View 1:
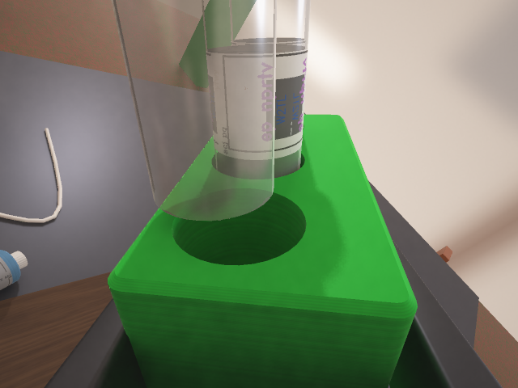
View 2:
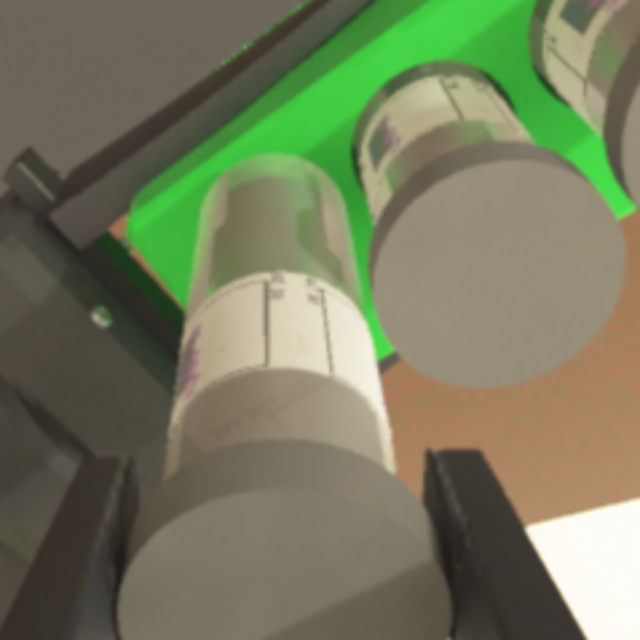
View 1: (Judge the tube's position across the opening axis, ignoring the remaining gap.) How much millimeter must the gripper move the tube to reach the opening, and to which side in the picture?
5.2 mm to the right

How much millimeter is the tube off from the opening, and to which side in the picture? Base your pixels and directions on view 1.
5.2 mm to the left

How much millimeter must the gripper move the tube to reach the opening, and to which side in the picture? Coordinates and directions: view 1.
5.2 mm to the right

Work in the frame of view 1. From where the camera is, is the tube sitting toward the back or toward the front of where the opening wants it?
back

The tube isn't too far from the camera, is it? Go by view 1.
Yes, it is.
